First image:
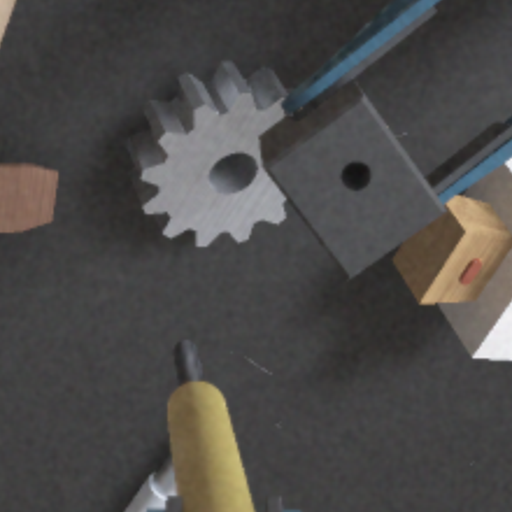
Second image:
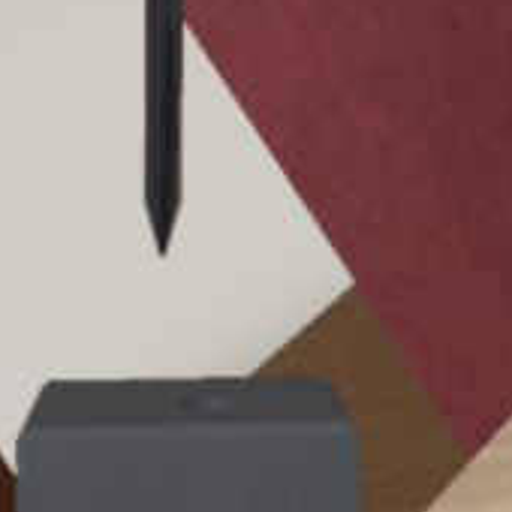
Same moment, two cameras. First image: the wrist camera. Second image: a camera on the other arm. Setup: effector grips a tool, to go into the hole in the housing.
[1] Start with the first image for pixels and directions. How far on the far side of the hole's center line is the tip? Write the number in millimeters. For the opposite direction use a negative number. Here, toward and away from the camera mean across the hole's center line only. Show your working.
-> The first image: tip at [183, 342], hole at [356, 176]
The second image: tip at [162, 257], hole at [211, 402]
Let g be the gap along the axis, d the offset away from the first image's camera, and s the offset to the right in the first image
s ≈ -34.7 mm
In the first image it looks 14.8 mm out along the axis: 0.25 g + 0.92 d + 0.31 s = 14.8
In the second image it looks 16.5 mm out along the axis: 0.98 g + 0.1 d - 0.17 s = 16.5
Solving: g = 8.2 mm, d = 25.5 mm
So: 25.5
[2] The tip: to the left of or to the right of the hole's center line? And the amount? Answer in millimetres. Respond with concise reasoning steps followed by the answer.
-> Tip at [183, 342], hole at [356, 176]
Gap along the axis ≈ 8.1 mm
Pushed straight in, it lands at [185, 326]
Its miss has a component of 185.7 px left
Scale that way ≈ 5.35 px/mm
Offset = 185.7 / 5.35 = 34.7 mm
So: 34.7 mm left
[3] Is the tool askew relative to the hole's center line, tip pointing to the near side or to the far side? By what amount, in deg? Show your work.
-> If it were straight, the tool would be seen about 21° from end-on
It's seen about 15° from end-on
Its tail end leans 21 - 15 = 6° to the near side, so its tip points to the far side
So: 6° to the far side
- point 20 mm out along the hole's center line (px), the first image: [368, 203]
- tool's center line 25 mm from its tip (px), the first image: [191, 382]
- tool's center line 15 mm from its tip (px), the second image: [163, 125]
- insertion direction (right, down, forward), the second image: [0.02, 0.99, 0.11]
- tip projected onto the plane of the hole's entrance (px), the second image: [163, 328]
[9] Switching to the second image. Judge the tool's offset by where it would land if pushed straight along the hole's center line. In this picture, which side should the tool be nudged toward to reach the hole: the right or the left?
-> It should be nudged toward the right.
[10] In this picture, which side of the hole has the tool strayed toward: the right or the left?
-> It has strayed toward the left.
